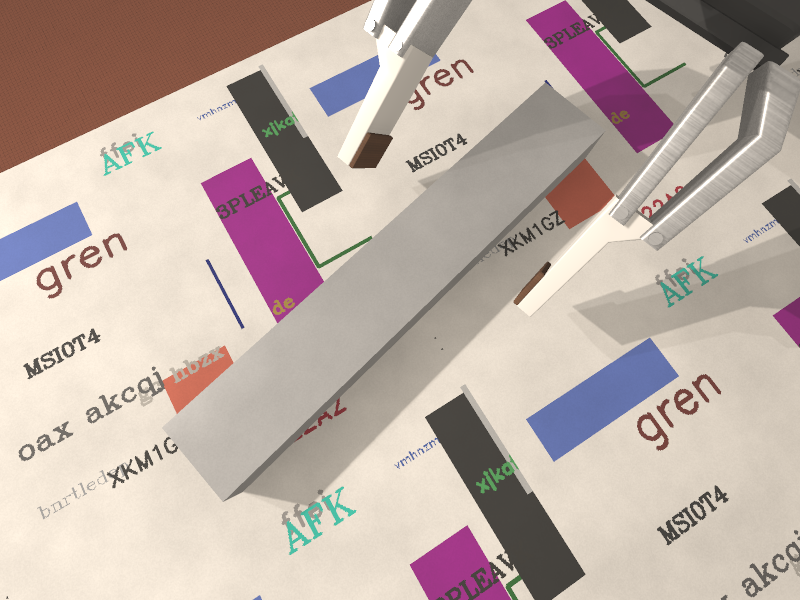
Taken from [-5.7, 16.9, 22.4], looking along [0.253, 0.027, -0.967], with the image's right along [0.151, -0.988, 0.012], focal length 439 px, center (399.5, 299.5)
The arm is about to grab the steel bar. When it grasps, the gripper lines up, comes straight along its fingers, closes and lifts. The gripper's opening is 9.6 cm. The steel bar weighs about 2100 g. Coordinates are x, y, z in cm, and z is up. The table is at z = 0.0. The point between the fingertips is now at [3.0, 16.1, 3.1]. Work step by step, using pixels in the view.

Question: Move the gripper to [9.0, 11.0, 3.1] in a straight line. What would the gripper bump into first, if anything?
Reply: Path of the gripper's tip: [438, 229] to [552, 135]
Height above the table: 3.1 cm to 3.1 cm
Nothing is in the way.
Answer: Nothing
